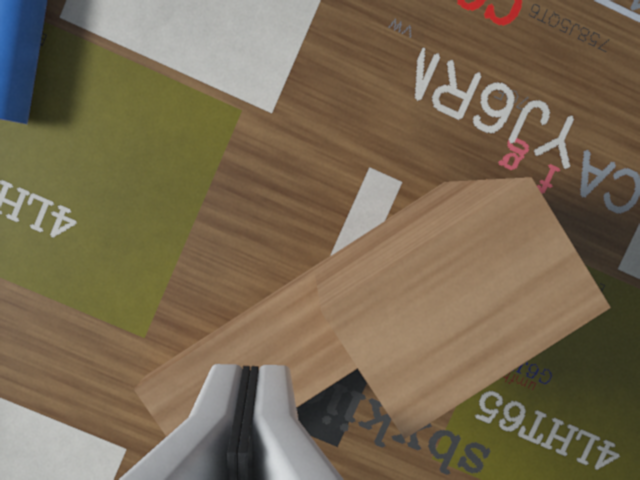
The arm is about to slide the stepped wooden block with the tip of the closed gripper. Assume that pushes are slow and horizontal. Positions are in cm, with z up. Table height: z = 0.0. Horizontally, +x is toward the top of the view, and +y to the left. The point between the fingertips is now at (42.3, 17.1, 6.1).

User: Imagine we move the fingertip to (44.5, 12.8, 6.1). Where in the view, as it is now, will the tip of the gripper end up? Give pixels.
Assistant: (437, 309)

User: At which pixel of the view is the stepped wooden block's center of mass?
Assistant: (389, 301)

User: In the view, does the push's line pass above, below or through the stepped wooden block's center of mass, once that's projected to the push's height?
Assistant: Through it

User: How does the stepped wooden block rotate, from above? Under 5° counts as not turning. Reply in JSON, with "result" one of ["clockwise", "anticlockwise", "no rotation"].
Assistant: {"result": "no rotation"}
